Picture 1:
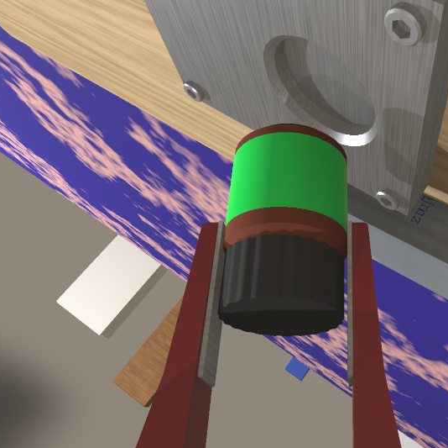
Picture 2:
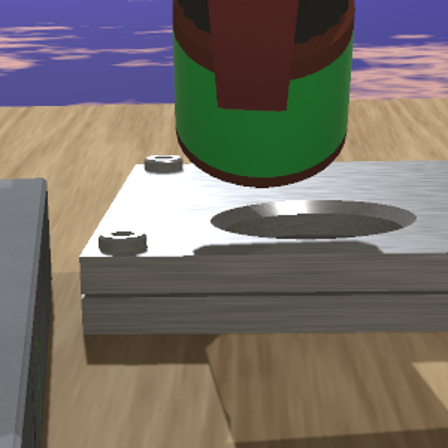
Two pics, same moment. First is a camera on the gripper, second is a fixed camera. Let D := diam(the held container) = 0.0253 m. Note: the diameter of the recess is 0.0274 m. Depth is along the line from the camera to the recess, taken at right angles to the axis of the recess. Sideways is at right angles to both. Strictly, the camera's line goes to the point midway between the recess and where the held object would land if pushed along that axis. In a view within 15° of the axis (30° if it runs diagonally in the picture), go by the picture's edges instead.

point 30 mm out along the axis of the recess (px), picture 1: [234, 194]
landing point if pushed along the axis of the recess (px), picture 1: [322, 117]
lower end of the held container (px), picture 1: [291, 154]
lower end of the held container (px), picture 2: [261, 138]
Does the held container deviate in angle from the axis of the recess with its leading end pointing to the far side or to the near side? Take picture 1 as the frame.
far side
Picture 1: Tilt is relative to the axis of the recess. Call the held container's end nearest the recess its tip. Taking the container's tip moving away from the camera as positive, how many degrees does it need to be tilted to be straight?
-20.2°
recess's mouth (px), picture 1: [319, 95]
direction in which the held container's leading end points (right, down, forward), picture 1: [0.00, -0.88, 0.48]
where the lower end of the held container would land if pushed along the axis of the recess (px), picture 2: [262, 219]
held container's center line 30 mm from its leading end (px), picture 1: [284, 275]
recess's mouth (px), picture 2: [313, 218]
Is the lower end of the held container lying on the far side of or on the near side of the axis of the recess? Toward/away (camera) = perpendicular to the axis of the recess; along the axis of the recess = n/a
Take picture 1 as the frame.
far side
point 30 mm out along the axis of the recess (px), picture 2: [311, 15]
